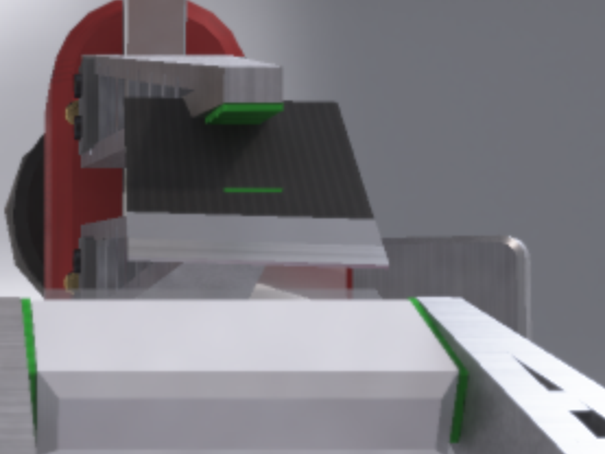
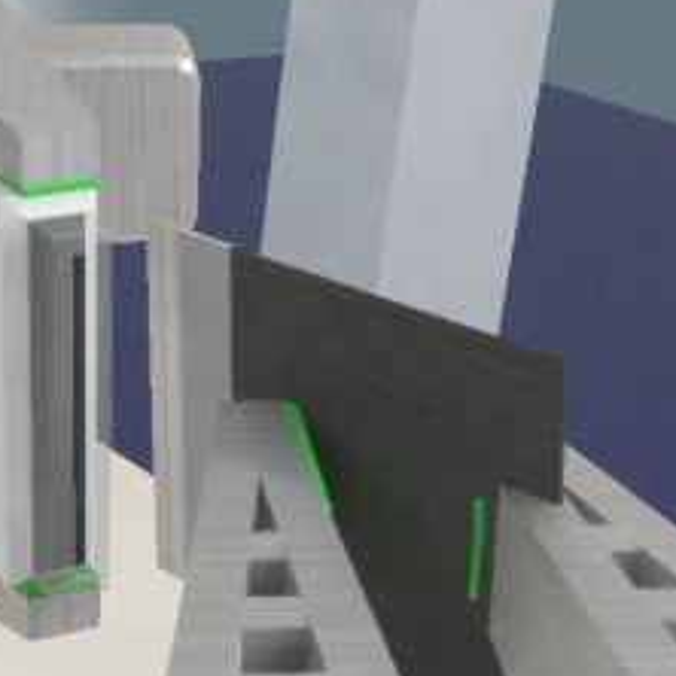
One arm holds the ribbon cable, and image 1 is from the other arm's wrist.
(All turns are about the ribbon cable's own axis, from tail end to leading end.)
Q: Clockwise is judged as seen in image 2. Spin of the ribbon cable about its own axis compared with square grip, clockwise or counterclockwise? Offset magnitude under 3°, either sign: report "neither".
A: neither

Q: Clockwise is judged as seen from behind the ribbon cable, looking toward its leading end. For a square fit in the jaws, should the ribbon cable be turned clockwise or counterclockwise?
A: clockwise

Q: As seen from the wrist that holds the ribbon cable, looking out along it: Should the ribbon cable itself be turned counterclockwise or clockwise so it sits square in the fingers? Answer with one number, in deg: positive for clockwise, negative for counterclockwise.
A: +2
